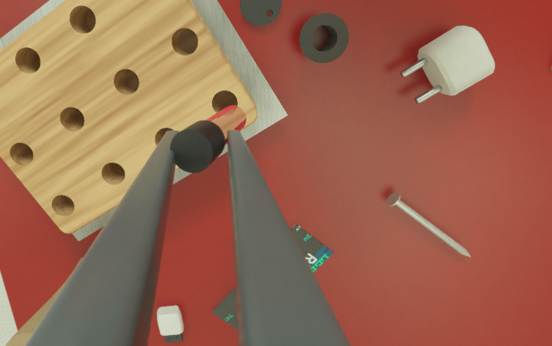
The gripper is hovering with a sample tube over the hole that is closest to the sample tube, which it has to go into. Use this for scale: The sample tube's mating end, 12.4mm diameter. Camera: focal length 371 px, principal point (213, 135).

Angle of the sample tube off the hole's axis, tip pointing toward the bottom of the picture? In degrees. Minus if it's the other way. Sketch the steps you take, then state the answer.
Tip at (233, 118)
50 mm back along its center line: (195, 148)
If it were straight, that would be at (233, 151)
The difference has a component of 1.6 px toward the top of the picture
At about 2.86 px/mm, that's 1.6 / 2.86 = 0.6 mm
Its back end leans asin(0.6 / 50) = 1° that way, so its tip points toward the bottom of the picture
So: 1
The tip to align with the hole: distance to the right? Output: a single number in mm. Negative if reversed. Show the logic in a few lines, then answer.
Tip at (233, 118), hole at (224, 103)
Gap along the axis ≈ 36.9 mm
Pushed straight in, it lands at (233, 103)
Its miss has a component of 9.1 px to the right
Scale that way ≈ 1.8 px/mm
Offset = 9.1 / 1.8 = 5.1 mm
So: -5.1
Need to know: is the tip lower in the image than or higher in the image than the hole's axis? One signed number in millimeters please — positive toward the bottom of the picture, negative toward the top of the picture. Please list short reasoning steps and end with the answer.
Tip at (233, 118), hole at (224, 103)
Gap along the axis ≈ 36.9 mm
Pushed straight in, it lands at (233, 103)
Its miss has a component of 0.3 px toward the bottom of the picture
Scale that way ≈ 1.77 px/mm
Offset = 0.3 / 1.77 = 0.2 mm
So: 0.2
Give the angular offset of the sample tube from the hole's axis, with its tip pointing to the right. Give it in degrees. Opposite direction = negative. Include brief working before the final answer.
Tip at (233, 118)
50 mm back along its center line: (195, 148)
If it were straight, that would be at (233, 151)
The difference has a component of 38.0 px to the left
At about 2.99 px/mm, that's 38.0 / 2.99 = 12.7 mm
Its back end leans asin(12.7 / 50) = 15° that way, so its tip points to the right
So: 15
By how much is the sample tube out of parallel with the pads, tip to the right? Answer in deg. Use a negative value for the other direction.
18
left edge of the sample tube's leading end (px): (222, 117)
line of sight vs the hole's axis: 11°
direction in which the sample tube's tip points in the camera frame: [0.31, -0.24, 0.92]
